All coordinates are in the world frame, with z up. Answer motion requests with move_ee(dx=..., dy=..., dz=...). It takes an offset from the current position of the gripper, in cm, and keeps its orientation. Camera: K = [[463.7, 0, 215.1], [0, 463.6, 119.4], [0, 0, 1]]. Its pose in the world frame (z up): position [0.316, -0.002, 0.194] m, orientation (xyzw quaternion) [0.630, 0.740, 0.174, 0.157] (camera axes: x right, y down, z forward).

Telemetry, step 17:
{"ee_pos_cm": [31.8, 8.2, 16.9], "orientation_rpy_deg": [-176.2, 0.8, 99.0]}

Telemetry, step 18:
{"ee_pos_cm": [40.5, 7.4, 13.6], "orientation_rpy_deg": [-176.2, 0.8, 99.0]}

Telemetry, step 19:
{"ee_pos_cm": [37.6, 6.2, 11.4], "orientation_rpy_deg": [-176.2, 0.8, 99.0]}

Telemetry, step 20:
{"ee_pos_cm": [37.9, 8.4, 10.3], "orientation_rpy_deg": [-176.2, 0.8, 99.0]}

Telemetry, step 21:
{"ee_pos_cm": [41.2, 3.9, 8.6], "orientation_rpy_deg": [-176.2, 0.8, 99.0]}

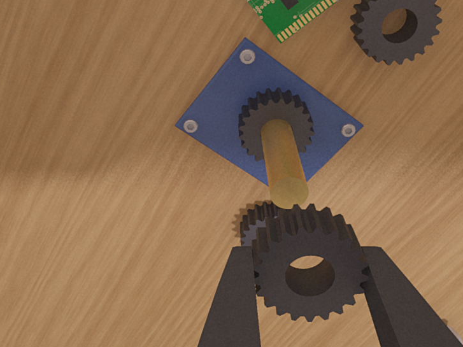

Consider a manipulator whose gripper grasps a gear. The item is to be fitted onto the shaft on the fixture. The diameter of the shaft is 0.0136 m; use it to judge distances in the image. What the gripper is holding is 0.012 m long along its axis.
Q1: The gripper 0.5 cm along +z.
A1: move_ee(dx=0.0, dy=0.0, dz=0.5)
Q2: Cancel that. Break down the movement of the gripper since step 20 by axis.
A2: [3.3, -4.5, -1.7]
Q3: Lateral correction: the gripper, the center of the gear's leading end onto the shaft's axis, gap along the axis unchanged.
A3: move_ee(dx=-0.3, dy=-0.2, dz=0.0)
